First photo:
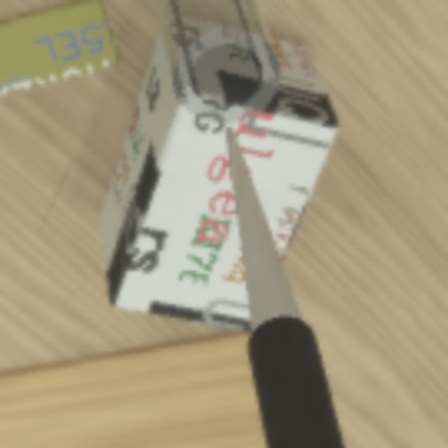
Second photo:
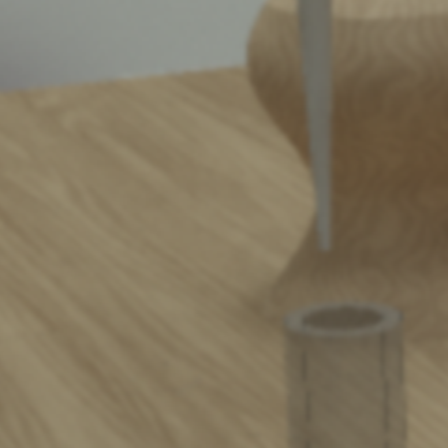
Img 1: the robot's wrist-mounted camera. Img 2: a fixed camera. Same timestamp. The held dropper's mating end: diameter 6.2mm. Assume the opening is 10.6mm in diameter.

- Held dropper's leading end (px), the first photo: (229, 130)
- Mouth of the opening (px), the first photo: (226, 76)
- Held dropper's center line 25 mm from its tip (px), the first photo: (253, 228)
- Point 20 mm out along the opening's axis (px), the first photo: (247, 148)
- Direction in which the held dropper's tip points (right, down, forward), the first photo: [0.02, -0.64, 0.77]
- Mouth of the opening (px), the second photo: (342, 318)
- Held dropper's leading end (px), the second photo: (324, 249)
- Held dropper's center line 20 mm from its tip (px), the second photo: (318, 96)
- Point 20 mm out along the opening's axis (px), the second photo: (337, 169)
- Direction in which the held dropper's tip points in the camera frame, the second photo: [0.04, 0.97, 0.24]
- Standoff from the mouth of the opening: 10.2 mm
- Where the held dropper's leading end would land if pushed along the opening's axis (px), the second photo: (327, 324)
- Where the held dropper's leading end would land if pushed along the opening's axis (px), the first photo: (219, 95)
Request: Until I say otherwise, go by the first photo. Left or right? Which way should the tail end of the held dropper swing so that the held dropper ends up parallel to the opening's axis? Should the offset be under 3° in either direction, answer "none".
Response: none
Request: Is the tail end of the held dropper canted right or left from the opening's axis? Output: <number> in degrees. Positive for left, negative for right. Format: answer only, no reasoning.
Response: 0
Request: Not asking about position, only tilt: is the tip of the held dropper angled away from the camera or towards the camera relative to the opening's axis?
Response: Away
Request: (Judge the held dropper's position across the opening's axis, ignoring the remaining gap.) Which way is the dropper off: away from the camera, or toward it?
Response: away
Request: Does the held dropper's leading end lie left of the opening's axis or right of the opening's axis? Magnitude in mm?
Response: 1.8 mm left
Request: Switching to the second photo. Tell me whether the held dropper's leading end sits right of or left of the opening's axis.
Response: Left
